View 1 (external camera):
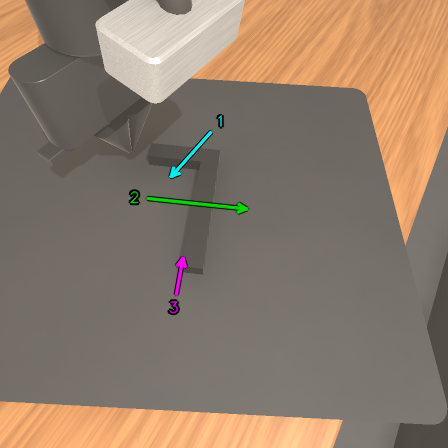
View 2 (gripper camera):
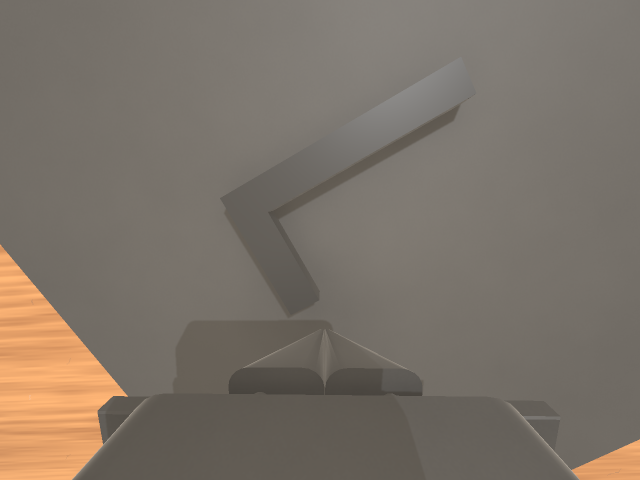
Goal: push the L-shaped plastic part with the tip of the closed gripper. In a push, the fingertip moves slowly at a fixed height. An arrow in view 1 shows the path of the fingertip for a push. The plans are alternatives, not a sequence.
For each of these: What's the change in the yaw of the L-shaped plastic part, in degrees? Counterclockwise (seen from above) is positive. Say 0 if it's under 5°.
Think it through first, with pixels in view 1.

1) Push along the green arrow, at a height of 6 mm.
Center of mass: (194, 190)
Path: (147, 198) to (246, 208)
Looking along the push, its line passes 13 mm right of the center of mass.
Pushing on the right turns it counterclockwise.
Answer: 37

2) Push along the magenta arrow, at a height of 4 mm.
Center of mass: (194, 190)
Path: (176, 294) to (182, 258)
The line of the push goes through the center of mass.
That leaves almost no lever to turn it.
Answer: 0
